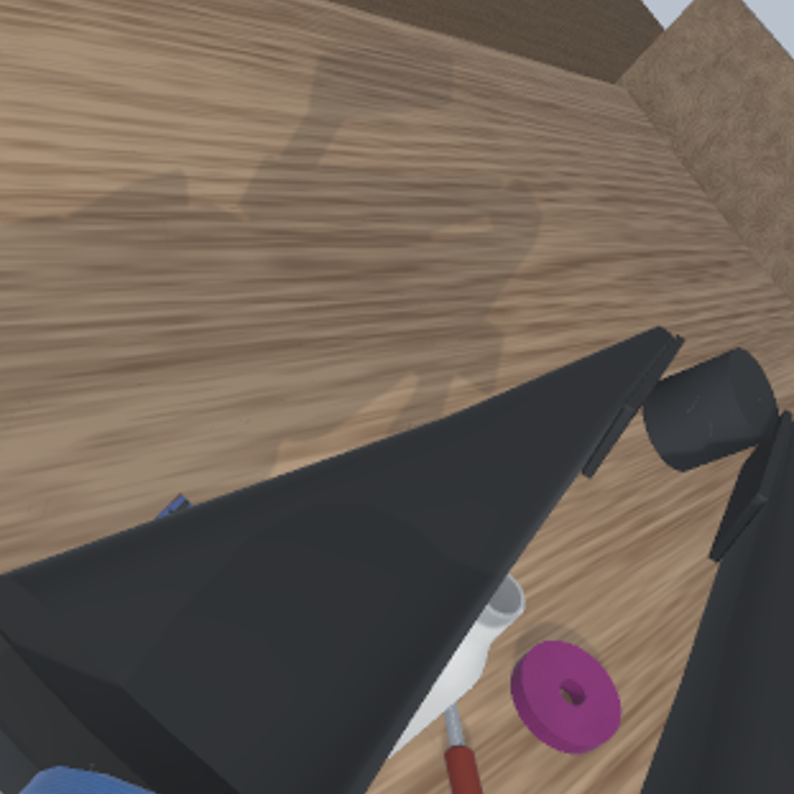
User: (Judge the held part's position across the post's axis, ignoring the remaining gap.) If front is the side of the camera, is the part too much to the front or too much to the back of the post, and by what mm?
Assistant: Too much to the back, 4 mm.
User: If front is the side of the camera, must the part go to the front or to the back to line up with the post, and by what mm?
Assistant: To the front, 4 mm.
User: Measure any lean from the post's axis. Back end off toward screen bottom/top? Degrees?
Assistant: Toward screen bottom, 19°
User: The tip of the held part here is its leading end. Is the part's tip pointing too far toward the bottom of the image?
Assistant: No
